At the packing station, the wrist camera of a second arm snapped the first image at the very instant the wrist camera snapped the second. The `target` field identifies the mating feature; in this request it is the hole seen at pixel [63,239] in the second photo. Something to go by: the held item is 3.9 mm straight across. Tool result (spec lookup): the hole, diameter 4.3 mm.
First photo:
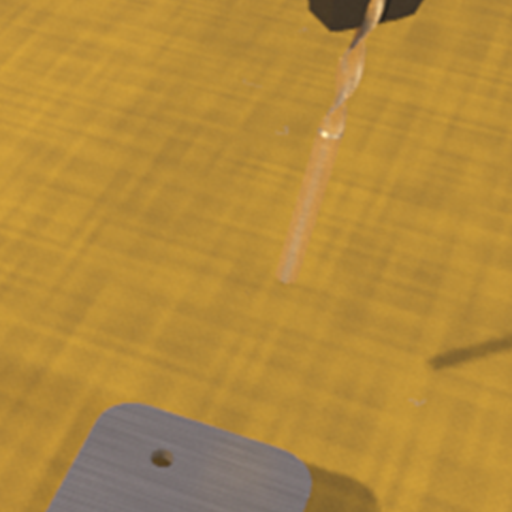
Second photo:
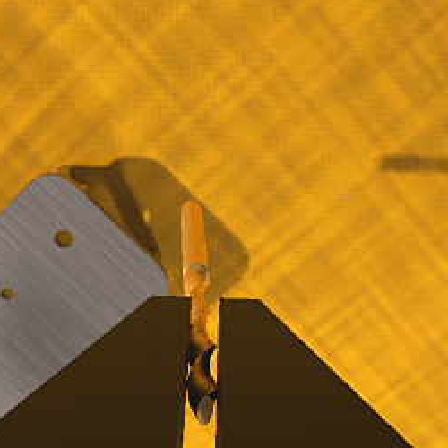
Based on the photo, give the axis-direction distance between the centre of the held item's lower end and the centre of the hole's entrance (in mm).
21.2 mm
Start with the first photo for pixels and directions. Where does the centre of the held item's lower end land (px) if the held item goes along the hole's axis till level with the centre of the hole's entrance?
[265, 361]
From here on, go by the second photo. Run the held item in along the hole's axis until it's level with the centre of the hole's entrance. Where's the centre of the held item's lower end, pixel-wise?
[194, 177]
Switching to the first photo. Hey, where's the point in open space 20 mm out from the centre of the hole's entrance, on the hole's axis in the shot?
[173, 381]
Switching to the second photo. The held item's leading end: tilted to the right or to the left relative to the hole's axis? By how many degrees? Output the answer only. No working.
left, 3°
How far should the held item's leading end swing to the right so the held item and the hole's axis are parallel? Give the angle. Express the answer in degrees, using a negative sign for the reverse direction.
3
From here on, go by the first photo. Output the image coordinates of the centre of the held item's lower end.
[286, 277]
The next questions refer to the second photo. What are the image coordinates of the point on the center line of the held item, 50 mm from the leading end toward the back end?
[200, 342]
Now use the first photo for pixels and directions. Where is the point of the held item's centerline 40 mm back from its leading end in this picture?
[351, 64]
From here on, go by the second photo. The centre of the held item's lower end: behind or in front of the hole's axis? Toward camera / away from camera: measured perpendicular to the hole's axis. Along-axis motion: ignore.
in front
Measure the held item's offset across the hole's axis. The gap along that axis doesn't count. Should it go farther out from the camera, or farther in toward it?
Farther out from the camera, 22.8 mm.
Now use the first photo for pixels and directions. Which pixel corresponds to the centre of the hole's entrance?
[162, 458]
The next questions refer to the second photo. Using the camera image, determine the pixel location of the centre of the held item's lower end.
[191, 210]
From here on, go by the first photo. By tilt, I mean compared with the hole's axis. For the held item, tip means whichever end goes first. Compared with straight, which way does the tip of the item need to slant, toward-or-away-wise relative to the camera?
Away from the camera
